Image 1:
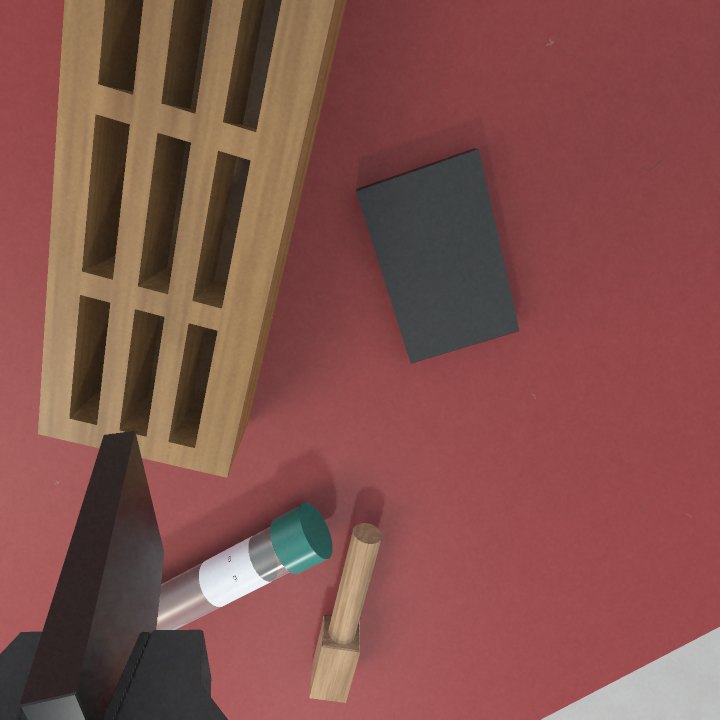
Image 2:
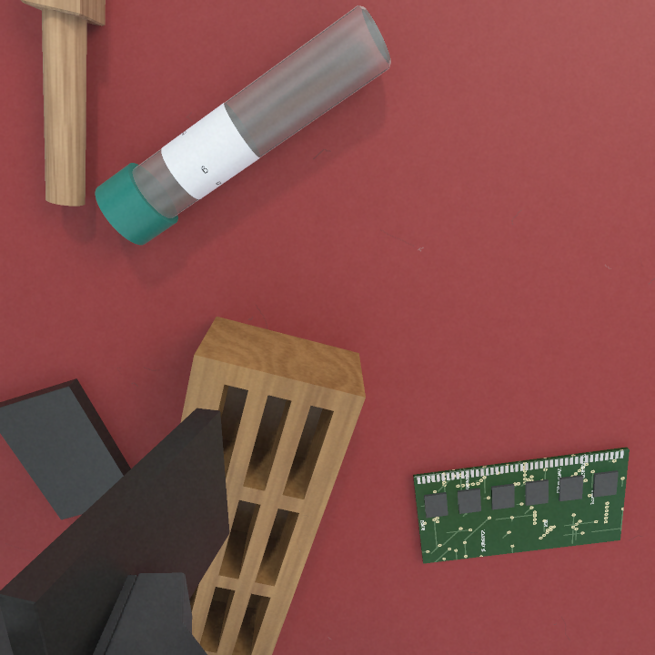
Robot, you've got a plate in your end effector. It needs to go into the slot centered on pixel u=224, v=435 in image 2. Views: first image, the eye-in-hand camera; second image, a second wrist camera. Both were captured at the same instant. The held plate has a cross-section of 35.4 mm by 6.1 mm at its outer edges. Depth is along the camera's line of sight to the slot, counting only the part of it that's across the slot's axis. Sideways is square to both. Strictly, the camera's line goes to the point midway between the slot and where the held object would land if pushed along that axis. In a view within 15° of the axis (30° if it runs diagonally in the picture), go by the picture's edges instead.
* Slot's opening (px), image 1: [191, 388]
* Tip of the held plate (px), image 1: [136, 497]
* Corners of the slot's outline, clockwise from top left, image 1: [188, 323], [217, 330], [195, 448], [168, 441]
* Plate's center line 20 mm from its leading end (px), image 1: [123, 567]
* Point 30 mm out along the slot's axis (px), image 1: [152, 448]
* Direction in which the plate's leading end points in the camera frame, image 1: [-0.24, -0.45, 0.86]
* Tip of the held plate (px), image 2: [214, 472]
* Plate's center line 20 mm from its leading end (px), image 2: [171, 526]
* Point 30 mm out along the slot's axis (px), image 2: [202, 502]
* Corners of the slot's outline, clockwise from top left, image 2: [224, 384], [248, 390], [225, 482], [202, 477]
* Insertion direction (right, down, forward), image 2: [0.00, -0.38, 0.92]
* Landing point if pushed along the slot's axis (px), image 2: [236, 404]
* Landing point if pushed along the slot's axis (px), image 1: [180, 426]
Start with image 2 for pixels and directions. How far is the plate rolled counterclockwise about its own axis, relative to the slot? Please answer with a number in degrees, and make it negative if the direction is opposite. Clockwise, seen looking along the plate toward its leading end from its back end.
17
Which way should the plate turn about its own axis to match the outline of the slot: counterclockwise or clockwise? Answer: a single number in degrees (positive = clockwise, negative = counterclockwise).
17
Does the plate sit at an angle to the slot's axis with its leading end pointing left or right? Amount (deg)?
14 degrees right
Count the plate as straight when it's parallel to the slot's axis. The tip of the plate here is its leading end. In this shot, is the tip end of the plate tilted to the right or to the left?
It's tilted to the right.
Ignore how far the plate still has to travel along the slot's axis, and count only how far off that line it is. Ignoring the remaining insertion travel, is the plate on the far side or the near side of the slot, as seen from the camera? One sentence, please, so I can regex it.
It is on the near side.
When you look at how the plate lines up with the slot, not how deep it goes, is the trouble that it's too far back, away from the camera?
No
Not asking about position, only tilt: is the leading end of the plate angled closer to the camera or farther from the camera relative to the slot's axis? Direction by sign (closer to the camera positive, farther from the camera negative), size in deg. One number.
0
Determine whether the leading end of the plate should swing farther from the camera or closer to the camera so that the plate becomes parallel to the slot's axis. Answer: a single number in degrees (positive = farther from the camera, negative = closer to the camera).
0
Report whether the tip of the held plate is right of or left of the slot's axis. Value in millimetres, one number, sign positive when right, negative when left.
0.4
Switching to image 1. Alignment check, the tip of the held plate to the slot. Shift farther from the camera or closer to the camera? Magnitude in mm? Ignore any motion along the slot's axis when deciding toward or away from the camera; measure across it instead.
12.0 mm closer
